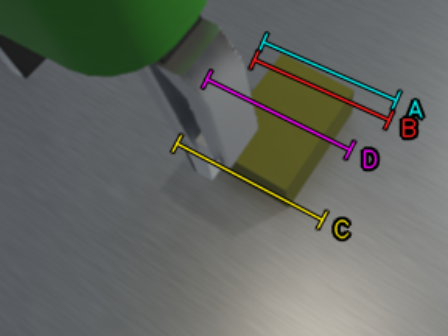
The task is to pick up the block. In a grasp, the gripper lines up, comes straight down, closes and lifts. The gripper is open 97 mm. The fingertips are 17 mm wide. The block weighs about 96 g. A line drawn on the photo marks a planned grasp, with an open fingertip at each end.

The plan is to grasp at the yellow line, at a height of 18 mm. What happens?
It's held firmly, and lifts cleanly.
